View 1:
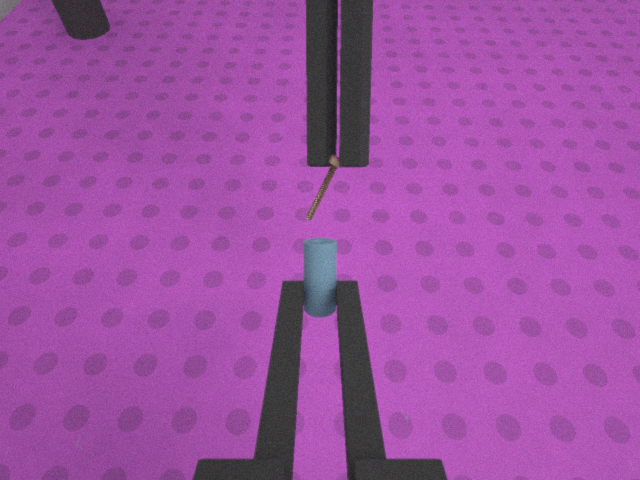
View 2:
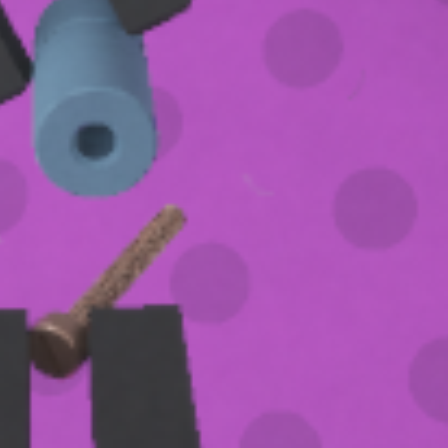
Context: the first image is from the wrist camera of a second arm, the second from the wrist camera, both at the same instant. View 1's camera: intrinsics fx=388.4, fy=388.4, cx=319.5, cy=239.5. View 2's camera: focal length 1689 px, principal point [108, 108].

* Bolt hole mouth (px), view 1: [320, 241]
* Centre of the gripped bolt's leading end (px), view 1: [308, 218]
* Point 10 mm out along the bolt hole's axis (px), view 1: [320, 215]
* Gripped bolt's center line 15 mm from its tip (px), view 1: [324, 186]
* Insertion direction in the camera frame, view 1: [0.00, 0.98, 0.21]
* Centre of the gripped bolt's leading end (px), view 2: [173, 216]
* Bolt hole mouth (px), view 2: [96, 144]
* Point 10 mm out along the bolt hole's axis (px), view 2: [99, 189]
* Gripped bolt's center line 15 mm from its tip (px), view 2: [110, 287]
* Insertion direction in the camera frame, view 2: [-0.04, -0.42, 0.91]
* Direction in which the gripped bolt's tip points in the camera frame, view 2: [0.43, -0.40, 0.81]
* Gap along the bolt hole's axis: 8 mm
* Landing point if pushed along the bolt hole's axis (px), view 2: [168, 182]
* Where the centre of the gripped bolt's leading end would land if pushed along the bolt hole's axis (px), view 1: [308, 237]

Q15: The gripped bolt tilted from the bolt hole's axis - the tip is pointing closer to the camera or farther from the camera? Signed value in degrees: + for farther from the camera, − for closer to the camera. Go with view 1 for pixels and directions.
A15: 13

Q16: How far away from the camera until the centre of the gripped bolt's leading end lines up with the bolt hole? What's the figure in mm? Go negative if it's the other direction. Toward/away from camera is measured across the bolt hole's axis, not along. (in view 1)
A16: -8

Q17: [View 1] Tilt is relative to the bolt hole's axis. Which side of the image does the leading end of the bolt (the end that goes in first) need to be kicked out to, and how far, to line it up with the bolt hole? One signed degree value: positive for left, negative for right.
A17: -25°
